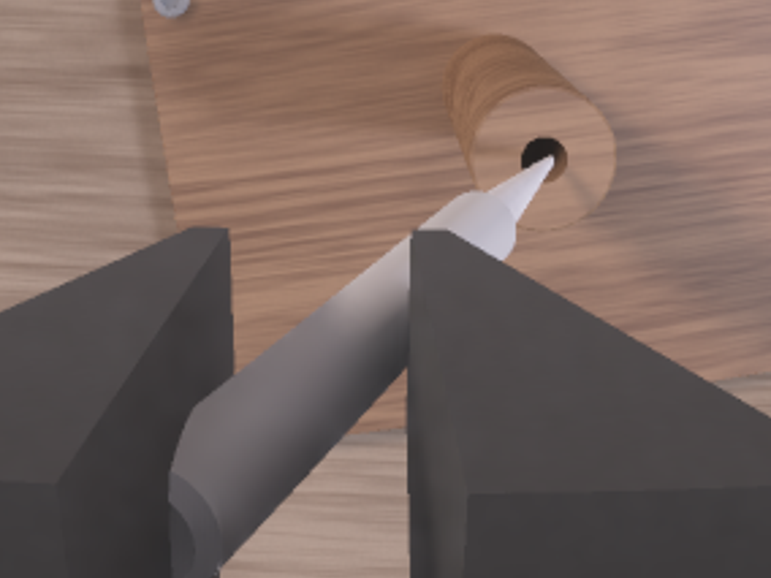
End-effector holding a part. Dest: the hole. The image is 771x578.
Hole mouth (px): (544, 159)
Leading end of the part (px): (550, 160)
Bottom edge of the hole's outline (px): (543, 183)
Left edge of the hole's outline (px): (520, 160)
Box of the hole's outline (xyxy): [520, 136, 567, 183]
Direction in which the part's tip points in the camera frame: [0.31, -0.15, 0.94]
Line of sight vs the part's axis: 15°
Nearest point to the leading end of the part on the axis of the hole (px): (547, 164)
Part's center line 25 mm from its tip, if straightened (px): (582, 206)
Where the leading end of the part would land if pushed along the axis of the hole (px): (546, 156)
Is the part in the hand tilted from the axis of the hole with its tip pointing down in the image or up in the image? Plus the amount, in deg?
0°
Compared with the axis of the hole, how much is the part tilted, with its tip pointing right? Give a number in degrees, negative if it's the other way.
19
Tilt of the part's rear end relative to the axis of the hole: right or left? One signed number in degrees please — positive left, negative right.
19
